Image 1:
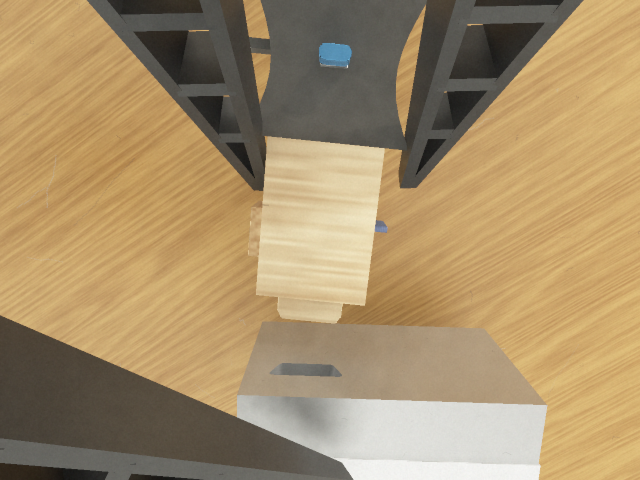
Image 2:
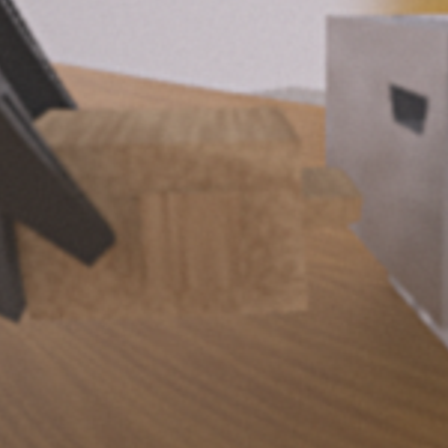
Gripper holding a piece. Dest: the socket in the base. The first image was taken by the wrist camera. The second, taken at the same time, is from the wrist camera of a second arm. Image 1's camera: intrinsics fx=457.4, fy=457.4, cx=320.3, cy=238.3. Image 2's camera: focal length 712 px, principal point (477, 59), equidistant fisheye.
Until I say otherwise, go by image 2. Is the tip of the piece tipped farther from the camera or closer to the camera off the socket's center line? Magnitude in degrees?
4.1° closer
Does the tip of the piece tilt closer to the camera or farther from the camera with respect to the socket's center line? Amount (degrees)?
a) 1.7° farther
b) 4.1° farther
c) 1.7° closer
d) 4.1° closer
d
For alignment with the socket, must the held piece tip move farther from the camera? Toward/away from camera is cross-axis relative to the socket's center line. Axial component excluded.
No
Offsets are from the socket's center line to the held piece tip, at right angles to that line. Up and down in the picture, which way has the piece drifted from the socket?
Down
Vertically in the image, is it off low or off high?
Low
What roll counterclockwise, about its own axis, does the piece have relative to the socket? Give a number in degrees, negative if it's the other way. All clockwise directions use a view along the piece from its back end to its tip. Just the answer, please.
0.0
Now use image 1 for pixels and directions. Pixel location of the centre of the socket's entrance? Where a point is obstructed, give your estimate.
(306, 369)
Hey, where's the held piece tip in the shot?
(308, 317)
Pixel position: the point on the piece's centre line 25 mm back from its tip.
(317, 231)
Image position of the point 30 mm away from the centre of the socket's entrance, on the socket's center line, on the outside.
(308, 257)
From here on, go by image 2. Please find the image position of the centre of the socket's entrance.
(407, 109)
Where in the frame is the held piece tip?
(352, 195)
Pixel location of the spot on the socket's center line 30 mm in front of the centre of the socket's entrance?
(212, 114)
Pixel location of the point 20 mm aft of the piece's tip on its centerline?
(223, 202)
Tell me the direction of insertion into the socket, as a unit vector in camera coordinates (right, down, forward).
[0.90, -0.01, 0.43]
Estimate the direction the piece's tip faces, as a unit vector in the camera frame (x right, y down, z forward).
[0.93, -0.01, 0.36]
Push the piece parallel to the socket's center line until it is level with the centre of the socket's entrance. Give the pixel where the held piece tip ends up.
(406, 191)
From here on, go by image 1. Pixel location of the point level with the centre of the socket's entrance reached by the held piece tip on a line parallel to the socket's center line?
(308, 346)
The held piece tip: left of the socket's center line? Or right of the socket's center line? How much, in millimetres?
0.3 mm right
